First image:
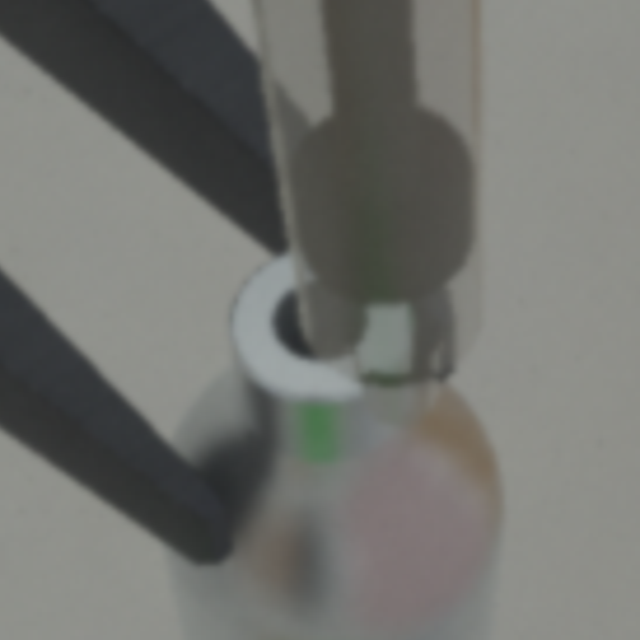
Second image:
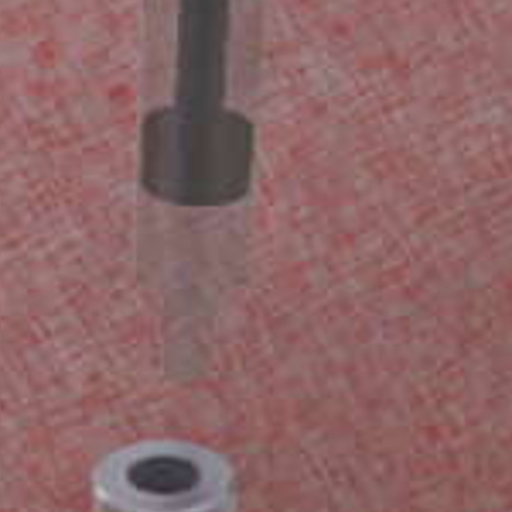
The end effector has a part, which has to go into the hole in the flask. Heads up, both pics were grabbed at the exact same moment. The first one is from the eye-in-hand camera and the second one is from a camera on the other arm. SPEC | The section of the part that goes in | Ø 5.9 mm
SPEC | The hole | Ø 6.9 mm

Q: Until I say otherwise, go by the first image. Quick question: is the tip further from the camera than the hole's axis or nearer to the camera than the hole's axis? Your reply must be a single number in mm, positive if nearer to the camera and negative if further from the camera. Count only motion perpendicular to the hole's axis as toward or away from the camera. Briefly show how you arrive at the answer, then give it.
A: The first image: tip at [399, 395], hole at [320, 320]
The second image: tip at [185, 373], hole at [163, 474]
Let g be the gap along the axis, d the offset away from the first image's camera, and s the offset to the right in the first image
s ≈ 5.3 mm
In the first image it looks -5.3 mm out along the axis: 0.53 g + 0.85 d - 0.03 s = -5.3
In the second image it looks 9.4 mm out along the axis: 0.86 g - 0.37 d + 0.34 s = 9.4
Solving: g = 4.9 mm, d = -9.1 mm
Answer: 9.1
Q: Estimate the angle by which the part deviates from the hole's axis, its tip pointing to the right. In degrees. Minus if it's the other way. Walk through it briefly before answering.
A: Tip at [399, 395]
30 mm back along its center line: [376, 123]
If it were straight, that would be at [403, 118]
The difference has a component of 26.7 px to the left
At about 18.8 px/mm, that's 26.7 / 18.8 = 1.4 mm
Its back end leans asin(1.4 / 30) = 3° that way, so its tip points to the right
Answer: 3
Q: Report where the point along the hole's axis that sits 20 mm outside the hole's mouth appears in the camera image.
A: [311, 152]
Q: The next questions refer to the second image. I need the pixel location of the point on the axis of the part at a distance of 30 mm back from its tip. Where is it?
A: [200, 76]
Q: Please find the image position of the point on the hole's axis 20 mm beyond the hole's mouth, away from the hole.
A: [163, 271]
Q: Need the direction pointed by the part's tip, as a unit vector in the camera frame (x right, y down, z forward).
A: [-0.04, 0.95, 0.32]
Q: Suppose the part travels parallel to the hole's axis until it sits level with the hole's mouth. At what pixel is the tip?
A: [185, 419]
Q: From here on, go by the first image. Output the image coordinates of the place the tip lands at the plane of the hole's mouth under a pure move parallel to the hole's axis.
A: [399, 431]
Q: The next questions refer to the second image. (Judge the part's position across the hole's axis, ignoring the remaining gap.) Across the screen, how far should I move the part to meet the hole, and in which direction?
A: 2.0 mm to the left
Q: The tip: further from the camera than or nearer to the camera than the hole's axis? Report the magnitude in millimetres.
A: Further, 10.3 mm
